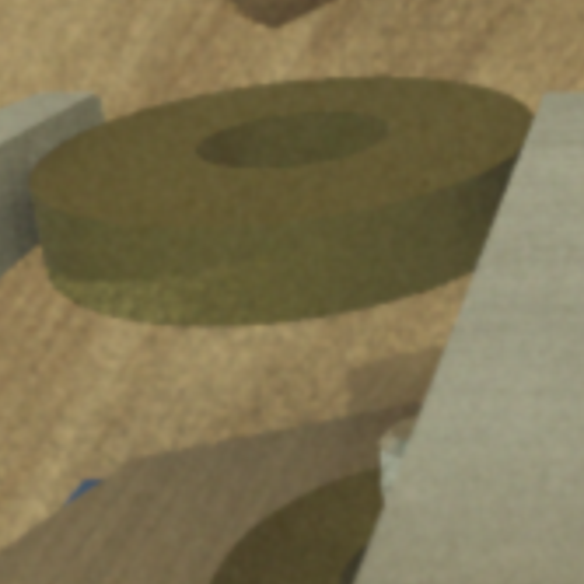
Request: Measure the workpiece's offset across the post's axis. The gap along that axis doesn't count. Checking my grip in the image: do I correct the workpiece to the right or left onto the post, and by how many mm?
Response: Right, 9.1 mm
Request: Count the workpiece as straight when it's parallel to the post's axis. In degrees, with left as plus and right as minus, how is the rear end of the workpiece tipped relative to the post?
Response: +2°
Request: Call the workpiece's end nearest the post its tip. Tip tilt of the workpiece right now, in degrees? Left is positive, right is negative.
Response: -2°
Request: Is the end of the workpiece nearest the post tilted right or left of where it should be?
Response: right
